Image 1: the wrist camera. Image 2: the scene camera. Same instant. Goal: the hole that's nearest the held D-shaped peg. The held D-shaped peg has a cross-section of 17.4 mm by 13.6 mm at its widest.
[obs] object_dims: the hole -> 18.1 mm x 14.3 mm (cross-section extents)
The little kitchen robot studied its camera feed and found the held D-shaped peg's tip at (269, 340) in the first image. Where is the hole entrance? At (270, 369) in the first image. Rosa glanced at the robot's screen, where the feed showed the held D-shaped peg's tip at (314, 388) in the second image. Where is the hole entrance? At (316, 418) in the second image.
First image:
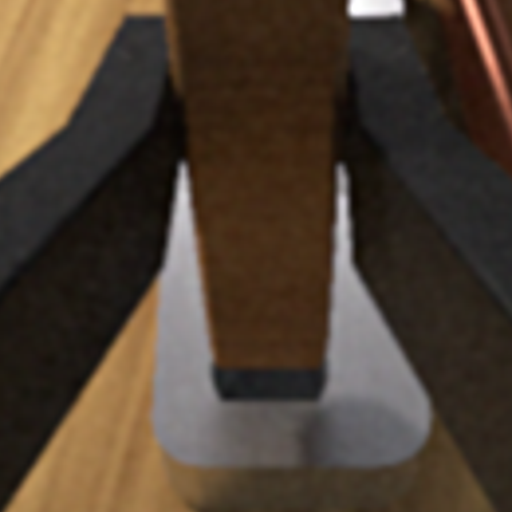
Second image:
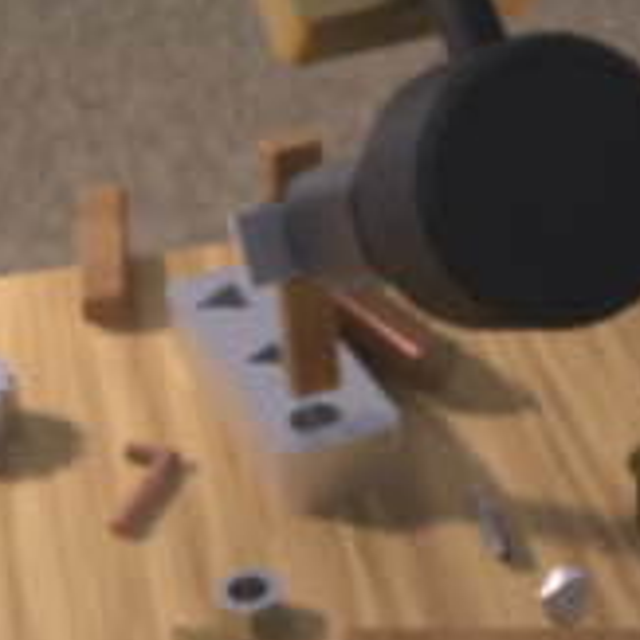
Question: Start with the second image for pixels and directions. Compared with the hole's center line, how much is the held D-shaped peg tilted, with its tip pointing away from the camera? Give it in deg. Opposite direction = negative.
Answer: 0.0
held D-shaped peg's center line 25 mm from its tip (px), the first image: (266, 258)
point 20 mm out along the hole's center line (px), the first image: (268, 313)
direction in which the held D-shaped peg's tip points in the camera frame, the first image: [0.01, 0.65, 0.76]
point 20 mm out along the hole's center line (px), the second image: (311, 365)
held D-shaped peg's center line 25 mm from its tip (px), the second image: (307, 320)
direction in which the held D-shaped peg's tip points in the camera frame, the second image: [0.07, 0.83, 0.56]
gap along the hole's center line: 11.5 mm
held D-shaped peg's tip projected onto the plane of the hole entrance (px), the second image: (317, 418)
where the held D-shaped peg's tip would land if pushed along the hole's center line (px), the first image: (270, 370)
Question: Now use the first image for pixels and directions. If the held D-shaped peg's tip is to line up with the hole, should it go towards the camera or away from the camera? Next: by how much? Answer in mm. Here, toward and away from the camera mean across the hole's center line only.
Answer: 0.1 mm away
